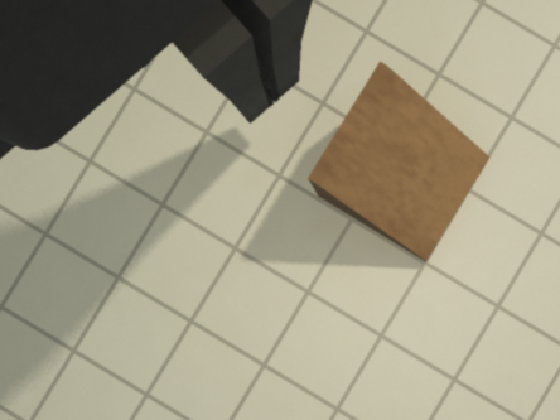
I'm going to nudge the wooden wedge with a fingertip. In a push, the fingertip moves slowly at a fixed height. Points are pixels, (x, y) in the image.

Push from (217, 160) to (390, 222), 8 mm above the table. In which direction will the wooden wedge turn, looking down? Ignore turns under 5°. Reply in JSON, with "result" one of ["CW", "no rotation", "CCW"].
{"result": "CCW"}
